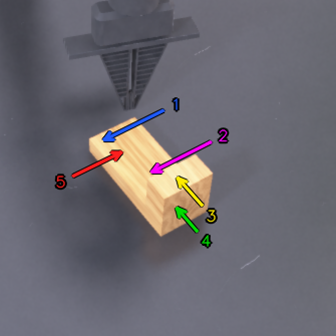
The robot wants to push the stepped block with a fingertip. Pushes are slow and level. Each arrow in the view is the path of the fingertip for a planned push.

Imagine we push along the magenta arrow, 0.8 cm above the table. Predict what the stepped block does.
It slides, and turns counterclockwise by about 25° (seen from above).
